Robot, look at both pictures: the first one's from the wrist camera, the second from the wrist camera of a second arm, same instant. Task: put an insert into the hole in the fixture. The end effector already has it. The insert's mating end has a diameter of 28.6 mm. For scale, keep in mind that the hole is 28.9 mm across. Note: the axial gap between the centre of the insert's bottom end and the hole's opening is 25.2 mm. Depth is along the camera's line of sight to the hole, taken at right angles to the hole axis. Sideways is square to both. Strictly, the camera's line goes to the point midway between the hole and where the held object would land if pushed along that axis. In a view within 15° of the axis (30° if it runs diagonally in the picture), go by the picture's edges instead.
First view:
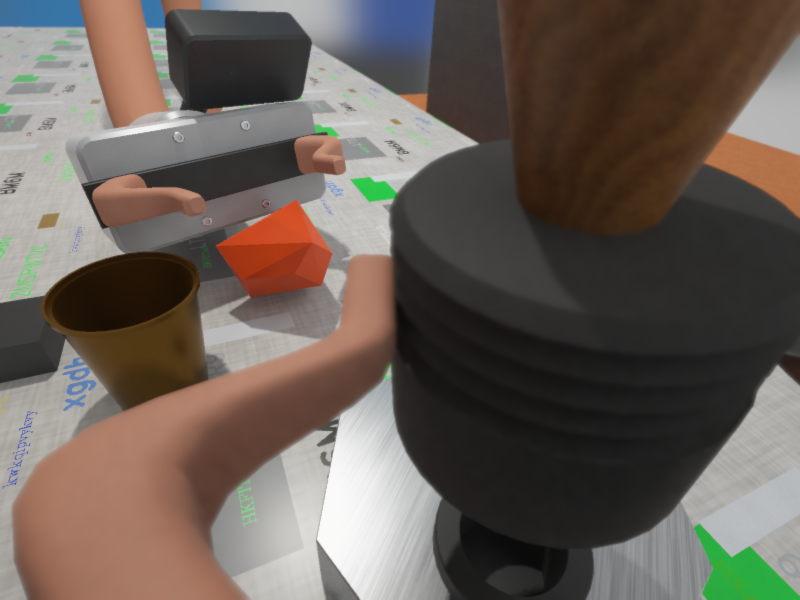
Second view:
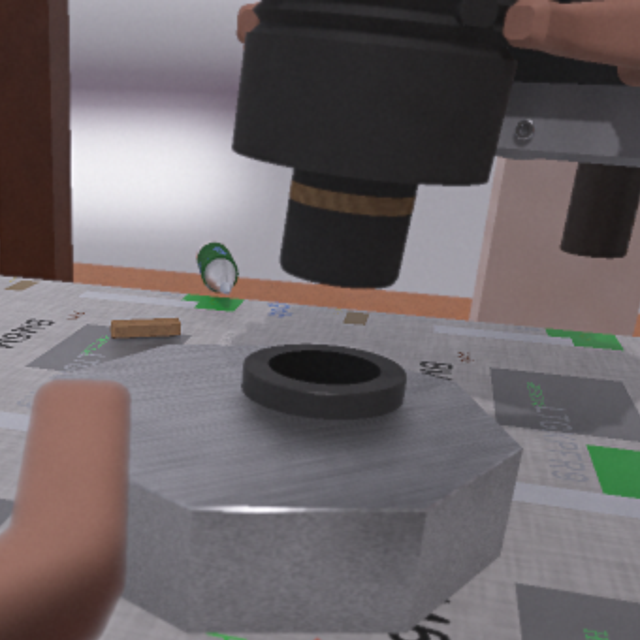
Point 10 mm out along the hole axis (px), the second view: (328, 328)
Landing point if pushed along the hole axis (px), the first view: (496, 516)
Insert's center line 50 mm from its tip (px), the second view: (379, 44)
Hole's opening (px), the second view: (324, 366)
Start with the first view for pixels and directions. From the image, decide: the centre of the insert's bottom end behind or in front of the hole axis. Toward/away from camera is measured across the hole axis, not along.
Behind
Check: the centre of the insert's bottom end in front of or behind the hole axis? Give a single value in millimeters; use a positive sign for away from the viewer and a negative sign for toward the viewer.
+2
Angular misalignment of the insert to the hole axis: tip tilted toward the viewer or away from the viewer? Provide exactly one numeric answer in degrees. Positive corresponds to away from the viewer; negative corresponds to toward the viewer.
+3
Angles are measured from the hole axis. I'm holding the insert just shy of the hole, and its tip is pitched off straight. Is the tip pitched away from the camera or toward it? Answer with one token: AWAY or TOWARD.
AWAY
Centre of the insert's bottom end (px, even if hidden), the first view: (515, 465)
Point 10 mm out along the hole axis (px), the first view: (521, 517)
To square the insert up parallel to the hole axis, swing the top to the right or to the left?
Right
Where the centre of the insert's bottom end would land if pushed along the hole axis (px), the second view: (326, 374)
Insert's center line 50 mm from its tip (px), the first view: (558, 307)
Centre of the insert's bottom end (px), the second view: (337, 274)
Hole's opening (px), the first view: (512, 535)
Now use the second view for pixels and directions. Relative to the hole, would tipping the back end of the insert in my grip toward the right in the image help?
No
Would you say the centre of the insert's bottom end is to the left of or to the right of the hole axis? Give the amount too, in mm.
Right, 1 mm
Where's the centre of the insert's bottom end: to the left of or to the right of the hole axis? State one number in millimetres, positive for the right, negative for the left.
+1
